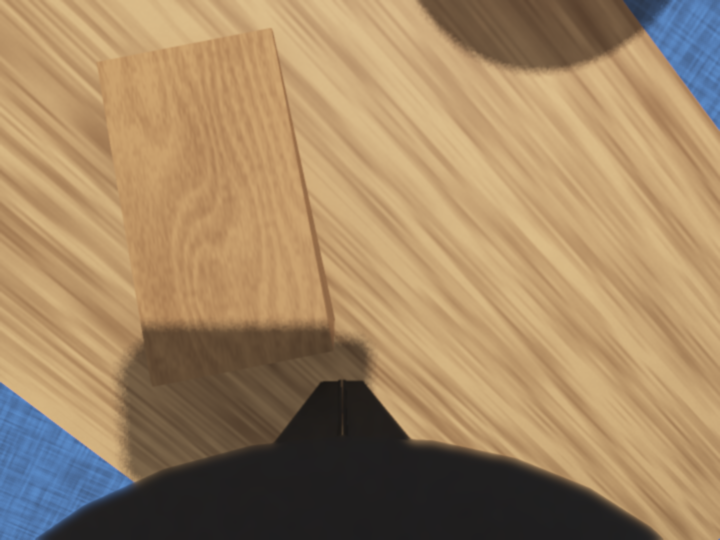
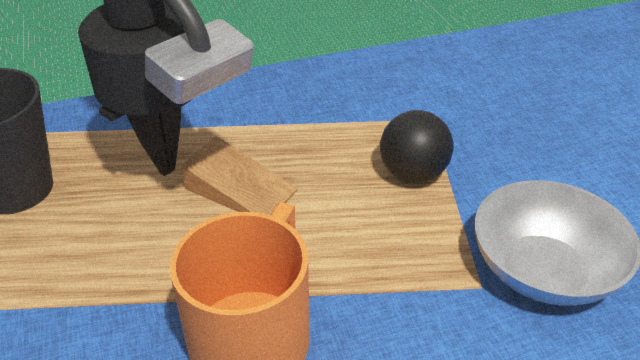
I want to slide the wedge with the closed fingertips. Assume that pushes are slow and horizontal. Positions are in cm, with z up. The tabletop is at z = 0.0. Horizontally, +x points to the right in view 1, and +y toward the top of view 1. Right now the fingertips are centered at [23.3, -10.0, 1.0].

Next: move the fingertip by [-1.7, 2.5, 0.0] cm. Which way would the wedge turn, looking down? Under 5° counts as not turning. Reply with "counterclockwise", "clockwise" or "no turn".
no turn

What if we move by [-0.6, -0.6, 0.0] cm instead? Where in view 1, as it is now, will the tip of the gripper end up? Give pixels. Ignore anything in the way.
[321, 403]

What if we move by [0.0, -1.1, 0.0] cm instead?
[342, 417]
